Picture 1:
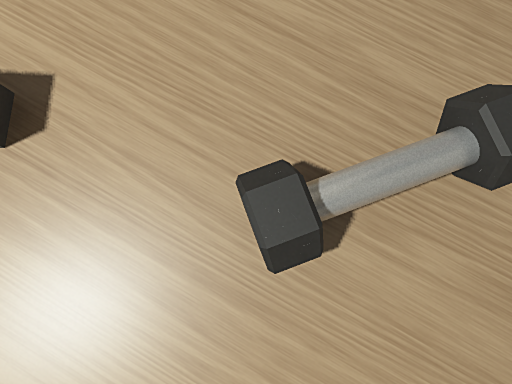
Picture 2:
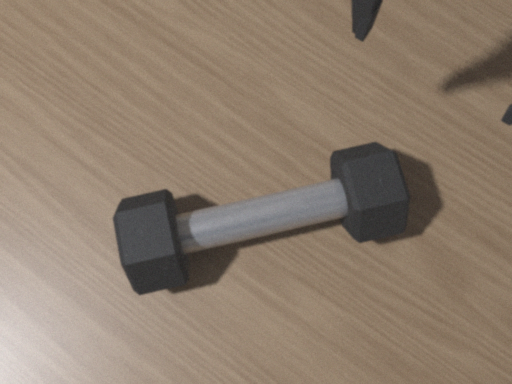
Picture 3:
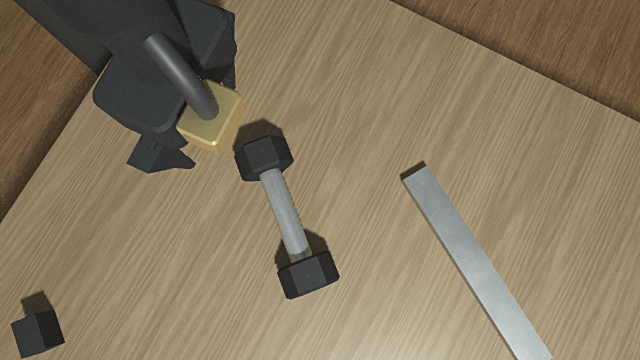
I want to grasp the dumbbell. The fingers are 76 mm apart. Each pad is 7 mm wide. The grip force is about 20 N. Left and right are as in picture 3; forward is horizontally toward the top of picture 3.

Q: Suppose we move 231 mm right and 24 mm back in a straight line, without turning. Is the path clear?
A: Yes.
